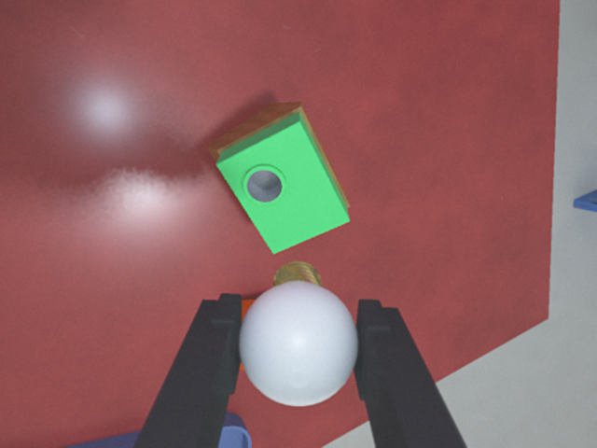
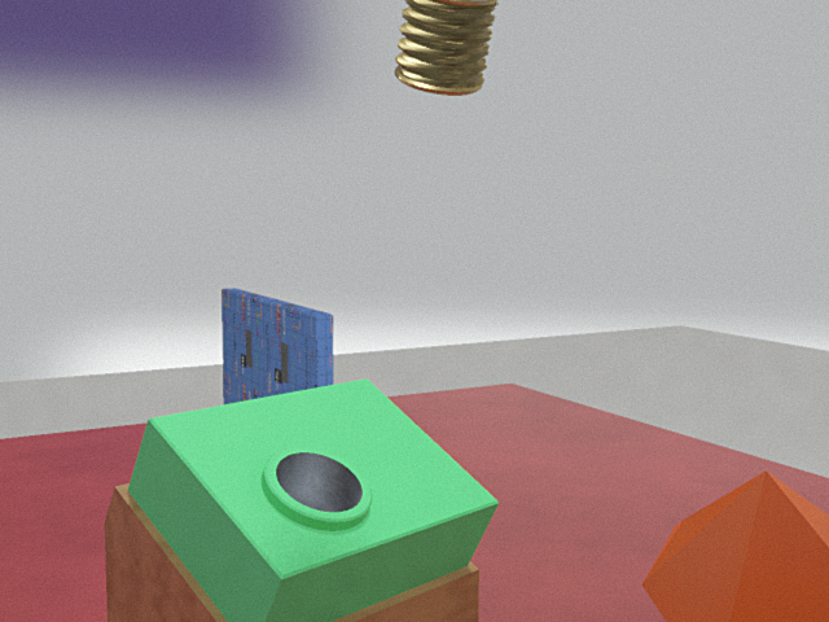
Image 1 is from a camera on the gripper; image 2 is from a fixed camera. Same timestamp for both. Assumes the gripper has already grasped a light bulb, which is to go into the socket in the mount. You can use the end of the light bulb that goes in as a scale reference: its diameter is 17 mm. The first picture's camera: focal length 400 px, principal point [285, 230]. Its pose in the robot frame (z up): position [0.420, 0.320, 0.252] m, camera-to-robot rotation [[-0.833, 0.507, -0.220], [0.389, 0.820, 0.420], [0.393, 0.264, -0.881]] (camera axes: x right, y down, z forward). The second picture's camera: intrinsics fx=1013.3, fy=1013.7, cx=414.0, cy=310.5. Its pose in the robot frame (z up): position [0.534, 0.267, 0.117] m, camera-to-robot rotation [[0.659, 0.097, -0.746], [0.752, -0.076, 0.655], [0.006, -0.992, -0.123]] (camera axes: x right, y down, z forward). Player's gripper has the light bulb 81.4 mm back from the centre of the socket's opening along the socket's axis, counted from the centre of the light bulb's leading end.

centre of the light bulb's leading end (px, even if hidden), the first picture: [297, 282]
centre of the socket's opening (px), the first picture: [264, 186]
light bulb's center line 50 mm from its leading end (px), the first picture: [298, 375]
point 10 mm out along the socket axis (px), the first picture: [263, 194]
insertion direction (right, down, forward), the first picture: [0.02, -0.50, 0.86]
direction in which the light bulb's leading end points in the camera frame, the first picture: [0.02, -0.30, 0.95]
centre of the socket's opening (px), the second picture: [319, 481]
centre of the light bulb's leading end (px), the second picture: [438, 81]
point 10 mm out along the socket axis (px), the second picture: [334, 442]
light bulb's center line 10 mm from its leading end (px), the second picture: [446, 26]
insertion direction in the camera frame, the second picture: [-0.34, 0.84, 0.42]
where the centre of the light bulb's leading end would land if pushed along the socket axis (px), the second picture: [306, 431]
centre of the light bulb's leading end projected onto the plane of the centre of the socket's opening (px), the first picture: [296, 186]

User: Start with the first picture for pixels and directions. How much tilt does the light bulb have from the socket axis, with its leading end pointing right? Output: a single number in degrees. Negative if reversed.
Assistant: +1.2

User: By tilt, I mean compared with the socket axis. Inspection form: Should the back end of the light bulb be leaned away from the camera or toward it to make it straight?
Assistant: The back end should be leaned 12.4° away from the camera.

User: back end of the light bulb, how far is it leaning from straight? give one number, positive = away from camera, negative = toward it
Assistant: -12.4°

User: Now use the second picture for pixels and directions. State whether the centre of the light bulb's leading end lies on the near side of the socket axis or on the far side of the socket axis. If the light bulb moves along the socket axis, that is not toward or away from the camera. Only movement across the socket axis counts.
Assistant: far side

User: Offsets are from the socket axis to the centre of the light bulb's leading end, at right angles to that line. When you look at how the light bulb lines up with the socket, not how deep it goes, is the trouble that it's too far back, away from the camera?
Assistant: Yes
